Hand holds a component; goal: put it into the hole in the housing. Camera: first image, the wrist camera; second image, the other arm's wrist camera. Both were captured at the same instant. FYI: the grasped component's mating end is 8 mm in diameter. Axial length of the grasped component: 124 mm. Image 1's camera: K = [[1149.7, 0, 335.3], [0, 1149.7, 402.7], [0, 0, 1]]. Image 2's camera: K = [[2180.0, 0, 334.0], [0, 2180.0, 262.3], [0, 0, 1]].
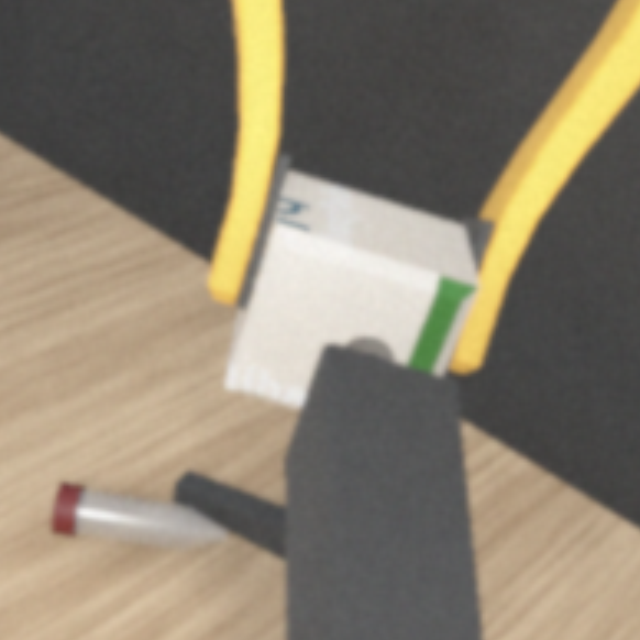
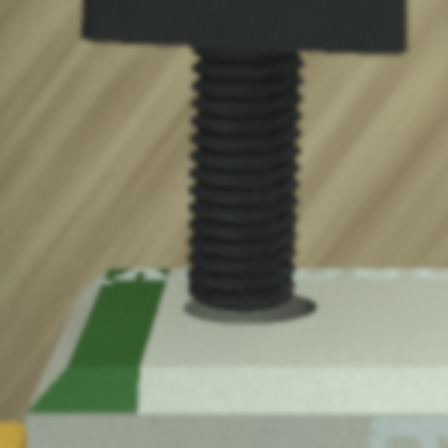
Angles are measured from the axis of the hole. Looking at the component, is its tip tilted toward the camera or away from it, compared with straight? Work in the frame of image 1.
away
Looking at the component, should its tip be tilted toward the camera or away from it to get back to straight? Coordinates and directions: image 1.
toward
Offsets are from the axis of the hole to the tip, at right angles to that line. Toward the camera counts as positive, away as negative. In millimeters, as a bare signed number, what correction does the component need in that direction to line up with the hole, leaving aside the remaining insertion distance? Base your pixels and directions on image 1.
1.9
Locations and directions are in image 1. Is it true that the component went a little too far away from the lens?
Yes
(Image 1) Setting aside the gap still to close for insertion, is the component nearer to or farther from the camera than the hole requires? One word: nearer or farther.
farther
